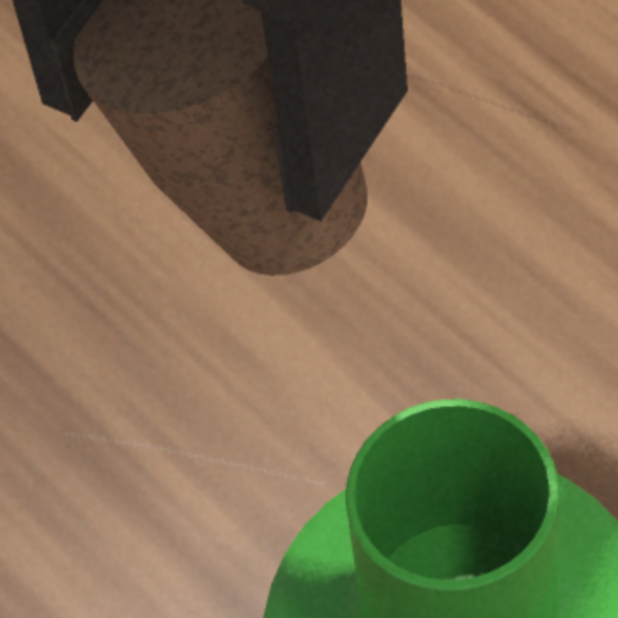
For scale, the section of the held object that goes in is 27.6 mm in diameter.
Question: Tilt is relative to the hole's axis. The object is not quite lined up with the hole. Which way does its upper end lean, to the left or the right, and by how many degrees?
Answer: To the left, 15°
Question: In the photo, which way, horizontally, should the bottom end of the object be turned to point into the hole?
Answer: Left
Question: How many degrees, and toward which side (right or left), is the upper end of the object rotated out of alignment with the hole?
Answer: 15° to the left
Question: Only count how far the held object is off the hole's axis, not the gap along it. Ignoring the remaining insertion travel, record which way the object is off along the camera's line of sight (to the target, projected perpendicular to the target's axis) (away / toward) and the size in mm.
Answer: Away, 21 mm
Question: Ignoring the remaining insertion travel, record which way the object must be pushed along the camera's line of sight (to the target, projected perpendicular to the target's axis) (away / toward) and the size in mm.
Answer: Toward, 21 mm
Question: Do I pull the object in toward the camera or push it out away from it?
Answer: Pull it in toward the camera, 21 mm.
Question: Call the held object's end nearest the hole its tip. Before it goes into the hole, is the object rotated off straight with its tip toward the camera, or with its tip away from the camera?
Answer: It's rotated with its tip toward the camera.
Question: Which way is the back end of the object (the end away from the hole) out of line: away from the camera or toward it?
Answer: Away from the camera
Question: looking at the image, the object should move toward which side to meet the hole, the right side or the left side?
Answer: the right side
